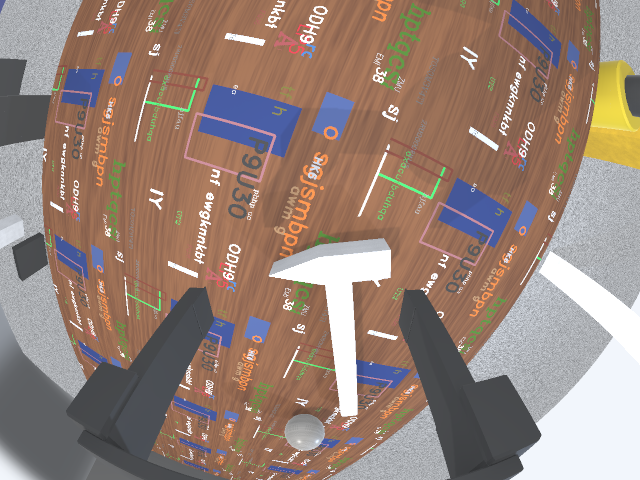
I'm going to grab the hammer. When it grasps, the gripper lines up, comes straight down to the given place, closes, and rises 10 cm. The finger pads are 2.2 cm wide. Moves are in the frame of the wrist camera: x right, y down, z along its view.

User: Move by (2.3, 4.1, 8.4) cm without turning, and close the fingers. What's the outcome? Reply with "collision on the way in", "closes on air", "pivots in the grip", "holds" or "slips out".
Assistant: holds

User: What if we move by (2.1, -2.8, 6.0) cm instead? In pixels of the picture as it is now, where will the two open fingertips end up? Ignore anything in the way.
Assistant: (268, 249) and (404, 248)
